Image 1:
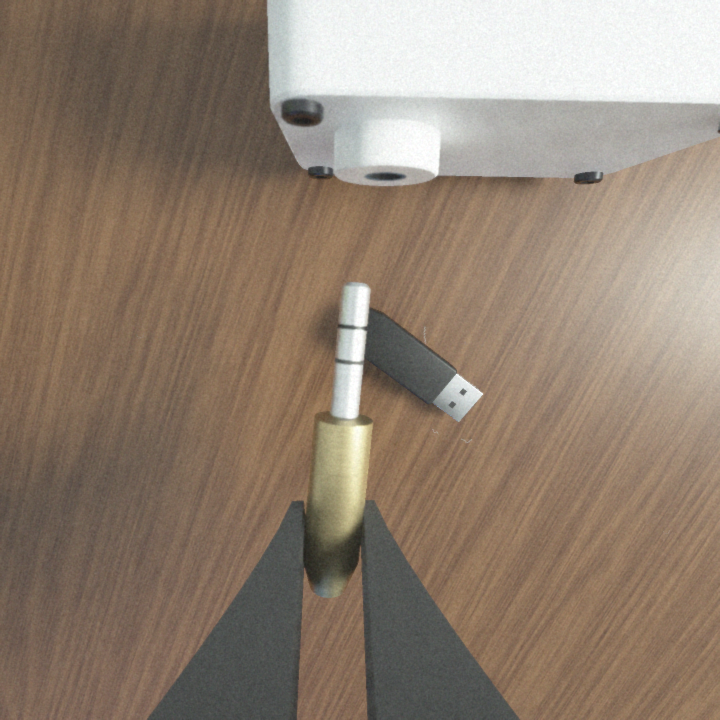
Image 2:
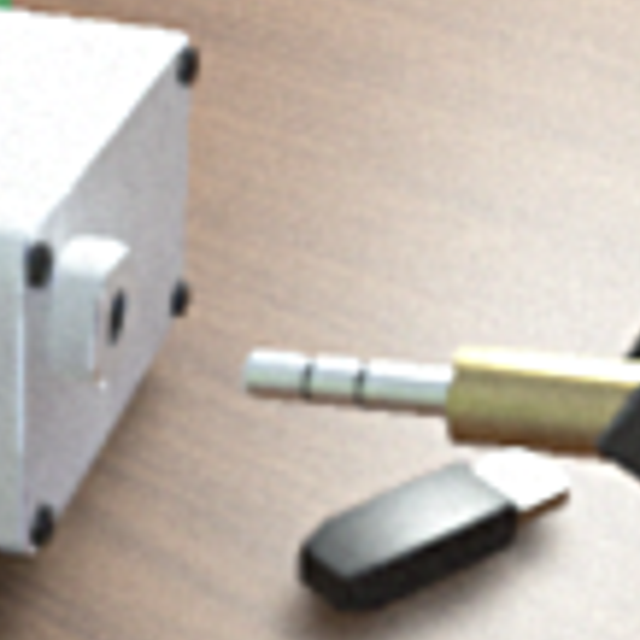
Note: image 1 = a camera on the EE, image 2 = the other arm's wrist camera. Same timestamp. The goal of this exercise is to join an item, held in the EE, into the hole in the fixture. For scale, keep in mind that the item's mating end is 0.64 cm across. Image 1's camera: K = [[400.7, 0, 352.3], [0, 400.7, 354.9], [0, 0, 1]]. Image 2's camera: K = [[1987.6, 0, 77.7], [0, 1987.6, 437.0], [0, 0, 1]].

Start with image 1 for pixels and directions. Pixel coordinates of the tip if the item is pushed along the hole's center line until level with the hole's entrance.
(358, 178)
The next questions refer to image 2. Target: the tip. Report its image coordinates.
(248, 374)
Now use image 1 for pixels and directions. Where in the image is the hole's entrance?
(385, 176)
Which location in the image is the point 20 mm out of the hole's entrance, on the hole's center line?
(382, 278)
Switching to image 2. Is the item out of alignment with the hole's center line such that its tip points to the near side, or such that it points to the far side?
Far side
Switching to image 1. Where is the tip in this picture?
(356, 283)
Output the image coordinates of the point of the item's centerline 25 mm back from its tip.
(345, 396)
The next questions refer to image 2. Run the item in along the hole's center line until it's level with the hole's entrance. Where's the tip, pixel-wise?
(104, 348)
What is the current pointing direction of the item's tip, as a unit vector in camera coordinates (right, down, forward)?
[-0.91, -0.11, 0.40]
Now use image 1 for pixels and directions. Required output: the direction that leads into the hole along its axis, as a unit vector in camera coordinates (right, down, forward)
[0.02, -0.97, -0.23]
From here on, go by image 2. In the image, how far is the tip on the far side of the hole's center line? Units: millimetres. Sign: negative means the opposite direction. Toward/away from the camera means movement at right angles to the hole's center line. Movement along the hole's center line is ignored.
-3.4
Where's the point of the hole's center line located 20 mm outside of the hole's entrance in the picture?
(250, 340)
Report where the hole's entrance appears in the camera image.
(116, 317)
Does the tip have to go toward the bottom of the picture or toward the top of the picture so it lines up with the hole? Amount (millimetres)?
4.7 mm up
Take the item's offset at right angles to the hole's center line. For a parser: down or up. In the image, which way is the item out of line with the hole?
down
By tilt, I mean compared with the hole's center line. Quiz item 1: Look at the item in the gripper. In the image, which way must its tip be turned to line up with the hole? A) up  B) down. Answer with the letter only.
A
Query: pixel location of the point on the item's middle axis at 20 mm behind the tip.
(386, 388)
